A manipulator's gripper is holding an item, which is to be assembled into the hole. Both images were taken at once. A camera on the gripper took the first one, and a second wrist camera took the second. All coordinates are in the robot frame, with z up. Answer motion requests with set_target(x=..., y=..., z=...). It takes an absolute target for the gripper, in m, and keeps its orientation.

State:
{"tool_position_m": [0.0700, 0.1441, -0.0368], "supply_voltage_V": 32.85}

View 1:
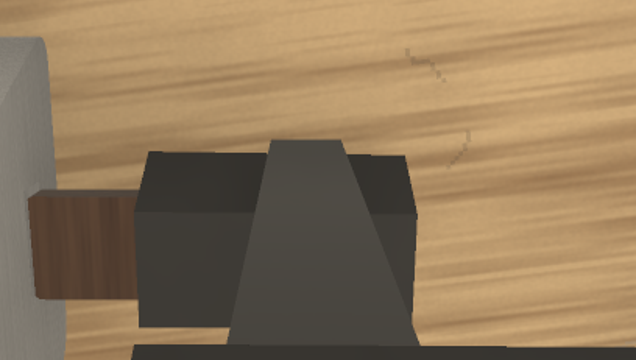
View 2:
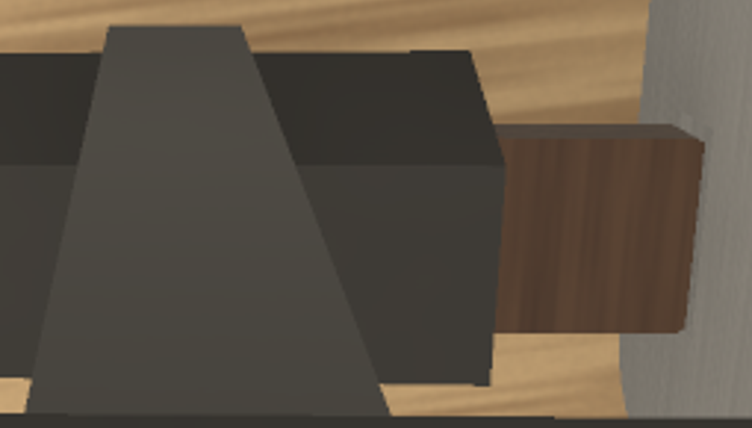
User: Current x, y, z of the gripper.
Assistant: [0.0700, 0.1441, -0.0368]
